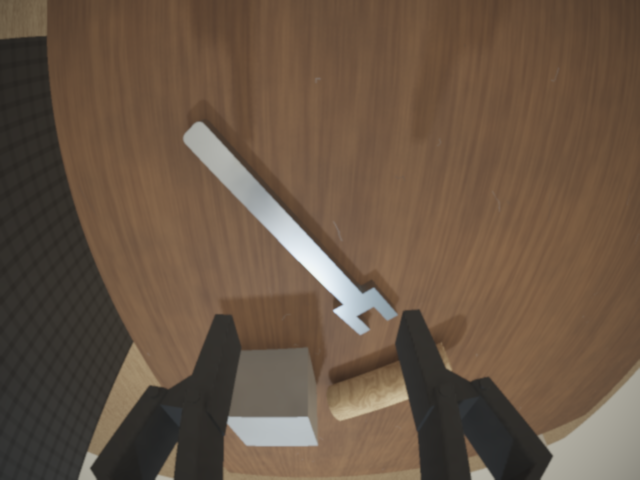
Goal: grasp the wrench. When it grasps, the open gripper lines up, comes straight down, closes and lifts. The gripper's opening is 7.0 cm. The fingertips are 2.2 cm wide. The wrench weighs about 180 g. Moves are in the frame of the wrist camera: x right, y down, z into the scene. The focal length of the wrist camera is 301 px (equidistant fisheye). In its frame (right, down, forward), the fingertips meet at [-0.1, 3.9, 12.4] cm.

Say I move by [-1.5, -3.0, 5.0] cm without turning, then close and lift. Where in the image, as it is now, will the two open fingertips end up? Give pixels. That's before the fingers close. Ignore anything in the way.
[233, 256] and [352, 253]

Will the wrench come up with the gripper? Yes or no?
Yes
